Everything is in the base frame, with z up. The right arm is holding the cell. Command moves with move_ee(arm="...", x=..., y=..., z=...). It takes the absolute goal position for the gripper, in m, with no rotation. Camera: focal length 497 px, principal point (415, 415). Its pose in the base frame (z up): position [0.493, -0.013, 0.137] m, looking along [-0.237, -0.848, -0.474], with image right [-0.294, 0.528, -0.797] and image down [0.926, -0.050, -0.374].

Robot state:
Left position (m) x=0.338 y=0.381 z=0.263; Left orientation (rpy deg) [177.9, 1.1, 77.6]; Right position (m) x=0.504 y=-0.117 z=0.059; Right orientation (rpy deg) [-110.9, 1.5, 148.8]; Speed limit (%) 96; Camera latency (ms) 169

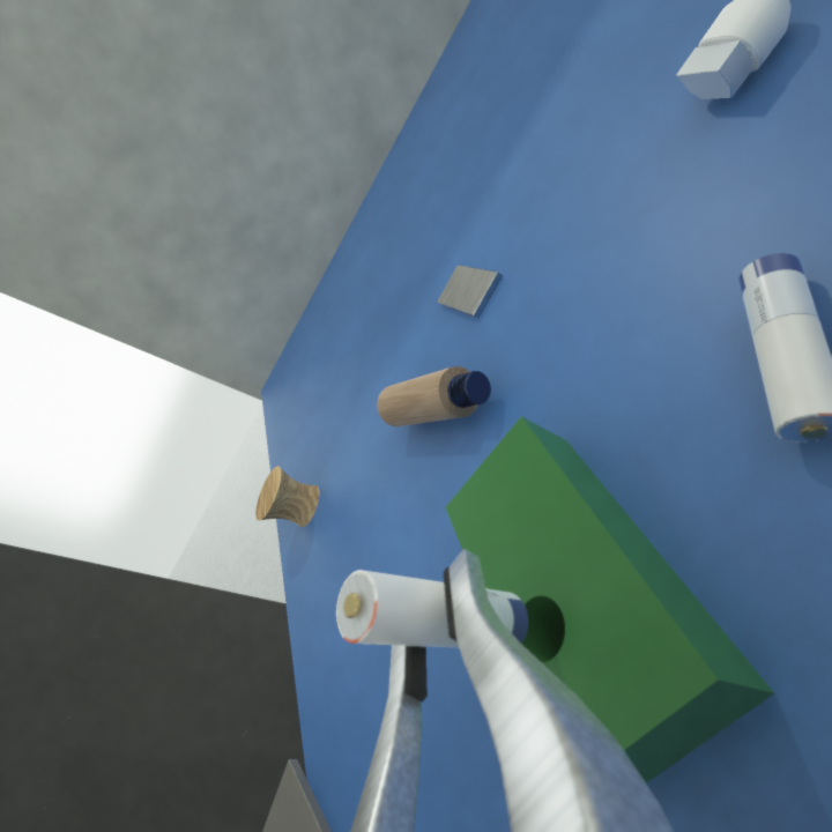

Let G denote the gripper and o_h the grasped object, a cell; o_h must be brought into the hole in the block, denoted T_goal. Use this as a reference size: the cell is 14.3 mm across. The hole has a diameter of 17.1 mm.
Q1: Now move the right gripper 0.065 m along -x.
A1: move_ee(arm="right", x=0.439, y=-0.117, z=0.059)
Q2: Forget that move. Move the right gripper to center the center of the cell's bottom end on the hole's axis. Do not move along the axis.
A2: move_ee(arm="right", x=0.504, y=-0.114, z=0.059)
